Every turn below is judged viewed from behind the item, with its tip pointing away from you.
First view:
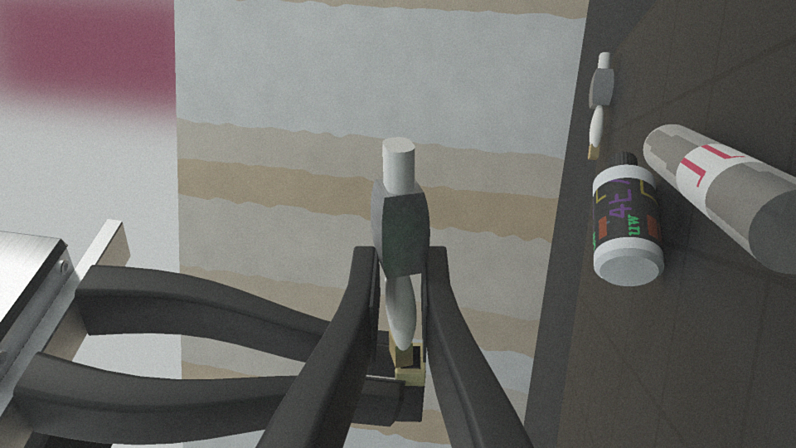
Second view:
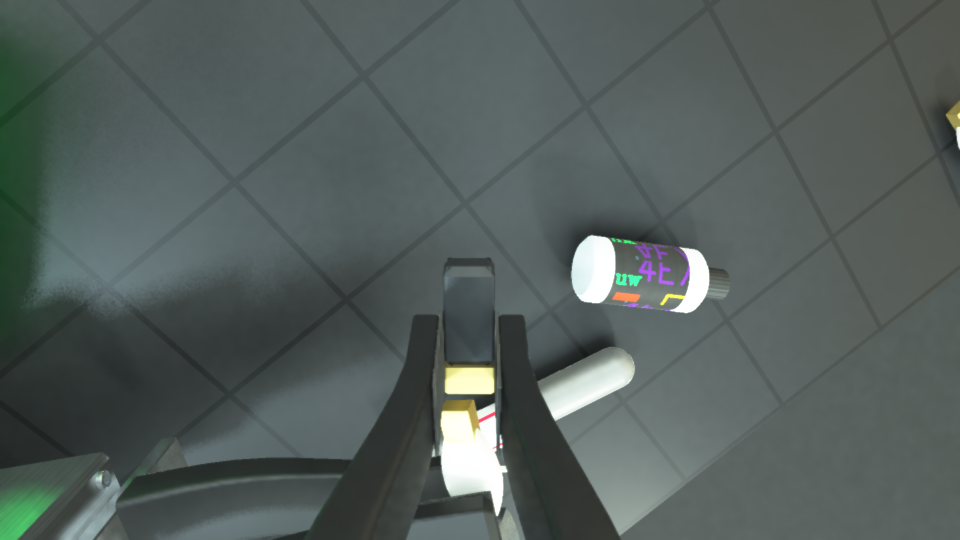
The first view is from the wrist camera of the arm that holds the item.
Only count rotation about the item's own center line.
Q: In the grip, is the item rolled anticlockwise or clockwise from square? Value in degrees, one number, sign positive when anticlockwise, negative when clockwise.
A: 16
